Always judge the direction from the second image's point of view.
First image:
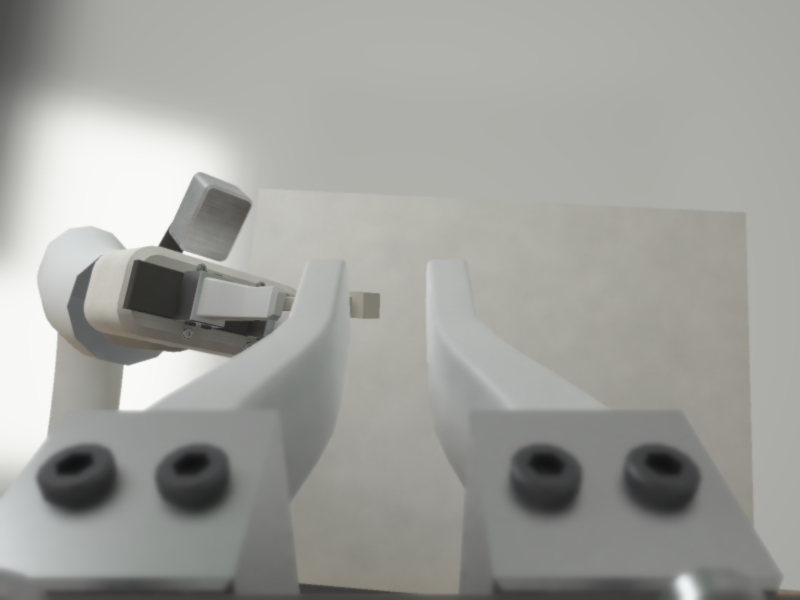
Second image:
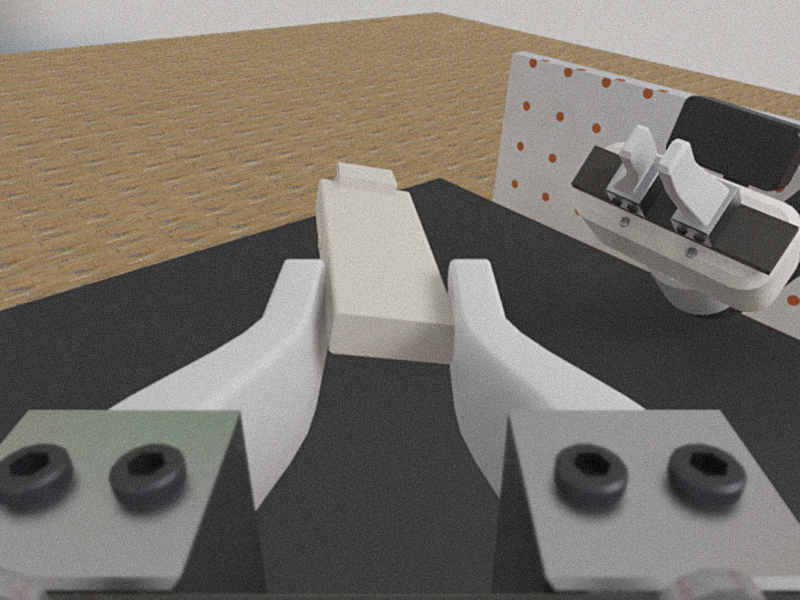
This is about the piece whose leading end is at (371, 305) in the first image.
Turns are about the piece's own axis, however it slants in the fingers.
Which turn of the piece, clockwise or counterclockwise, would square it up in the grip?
Counterclockwise
